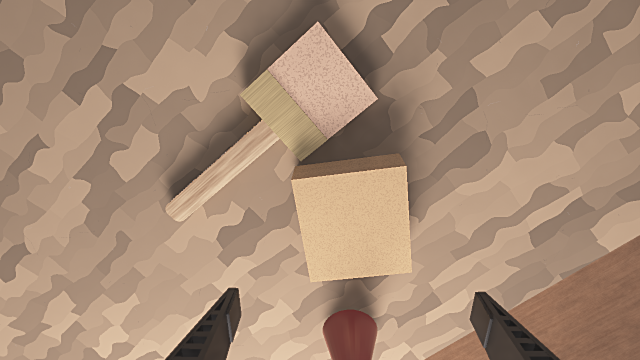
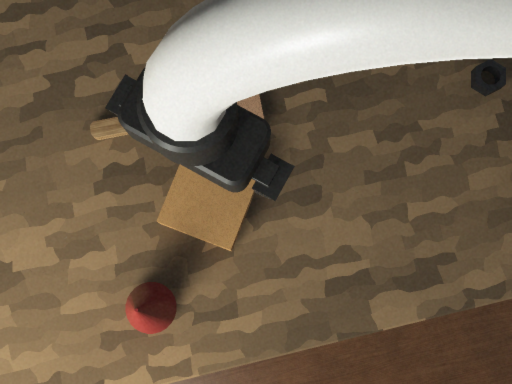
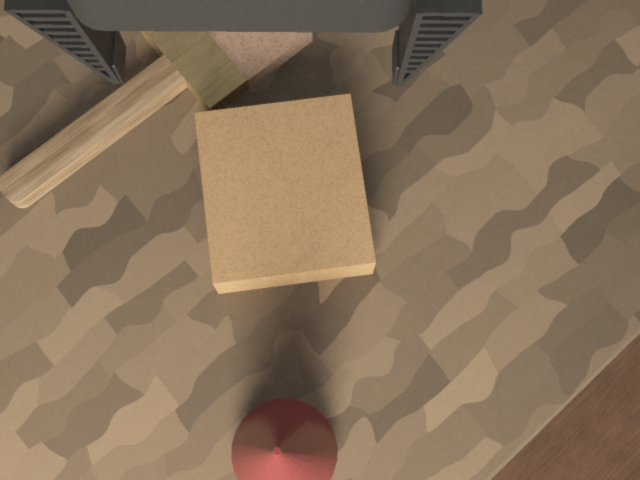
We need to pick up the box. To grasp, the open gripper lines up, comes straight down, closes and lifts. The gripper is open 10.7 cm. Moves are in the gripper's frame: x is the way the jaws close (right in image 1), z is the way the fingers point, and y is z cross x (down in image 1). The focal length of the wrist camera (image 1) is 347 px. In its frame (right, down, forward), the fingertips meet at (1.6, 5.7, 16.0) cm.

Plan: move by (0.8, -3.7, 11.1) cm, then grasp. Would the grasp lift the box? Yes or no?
No
